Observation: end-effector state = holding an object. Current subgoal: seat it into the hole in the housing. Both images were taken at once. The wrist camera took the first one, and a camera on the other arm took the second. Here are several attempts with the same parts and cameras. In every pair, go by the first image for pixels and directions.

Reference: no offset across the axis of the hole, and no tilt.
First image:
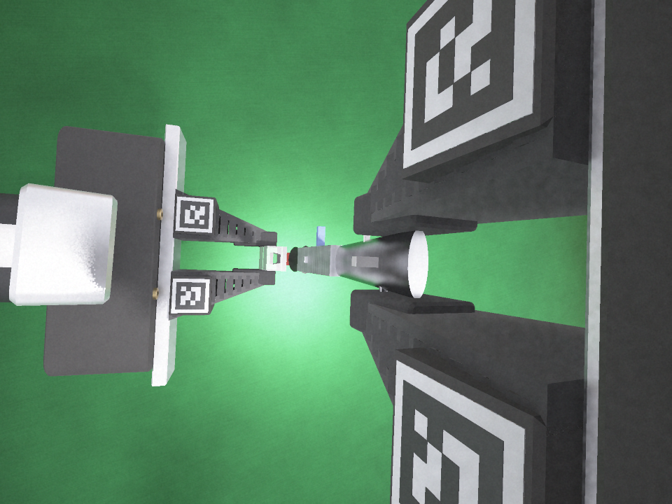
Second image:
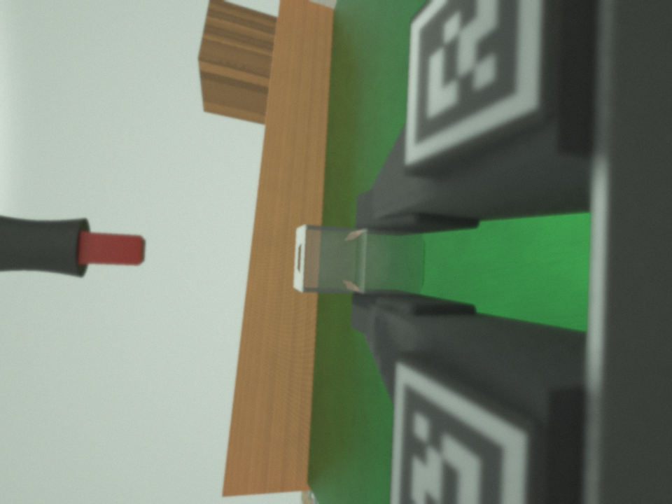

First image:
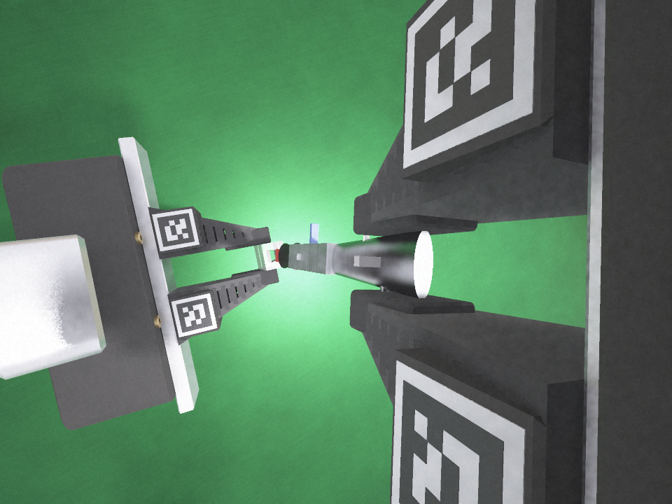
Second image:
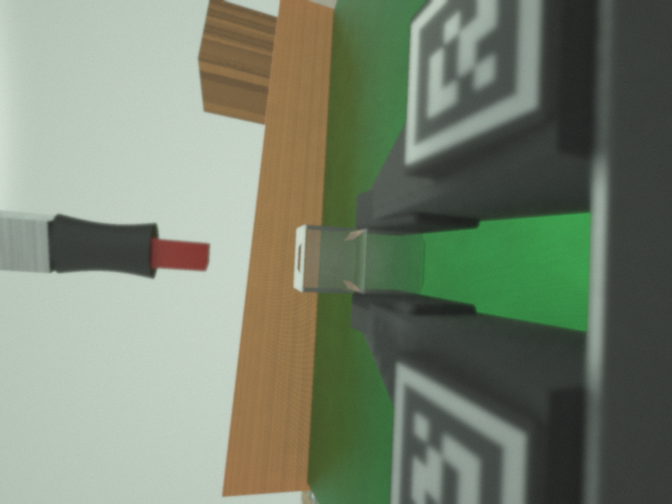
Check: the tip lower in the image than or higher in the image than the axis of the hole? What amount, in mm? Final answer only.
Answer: 0 mm
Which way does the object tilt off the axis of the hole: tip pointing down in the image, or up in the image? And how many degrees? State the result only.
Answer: 1.1° up
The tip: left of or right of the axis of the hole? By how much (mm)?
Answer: 1 mm left
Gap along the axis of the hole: 15 mm
